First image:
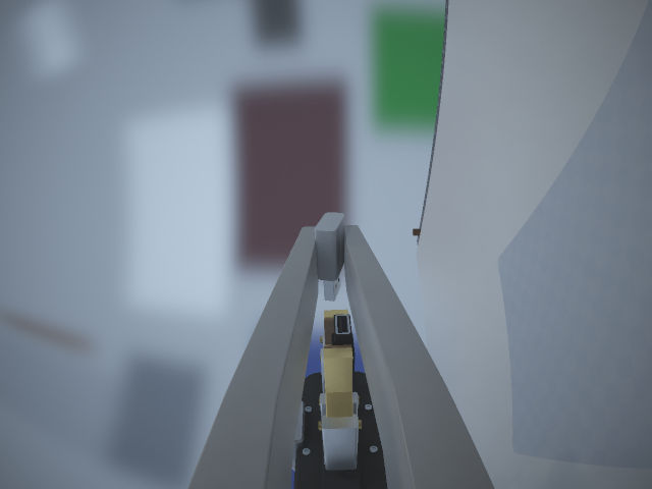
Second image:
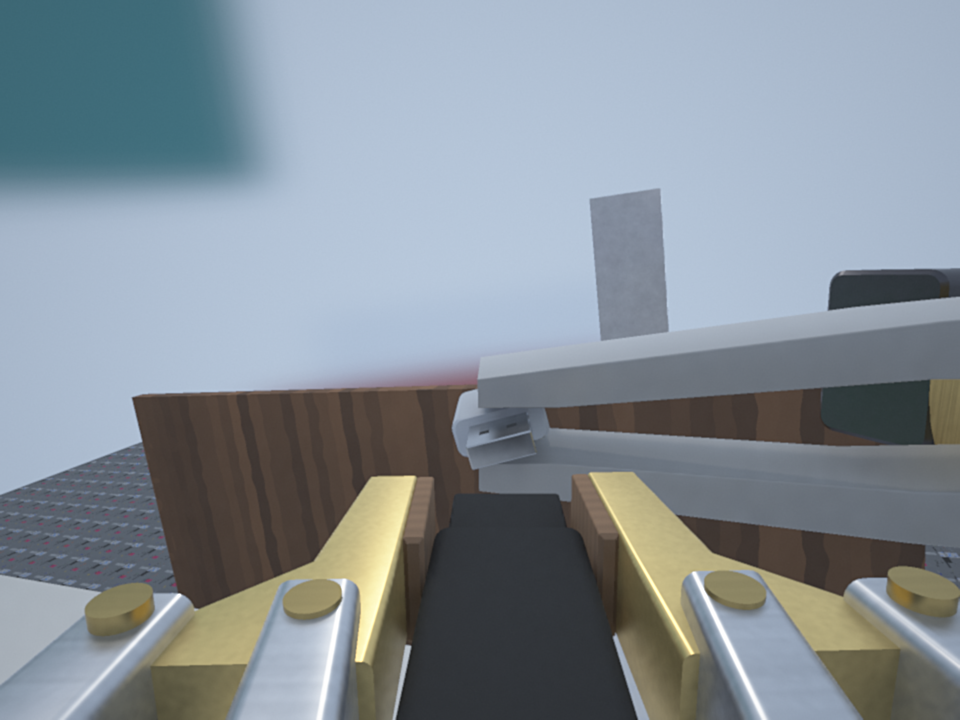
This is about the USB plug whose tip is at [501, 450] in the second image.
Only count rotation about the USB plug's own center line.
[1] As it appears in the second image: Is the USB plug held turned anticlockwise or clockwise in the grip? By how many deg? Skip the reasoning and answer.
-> anticlockwise, 15°
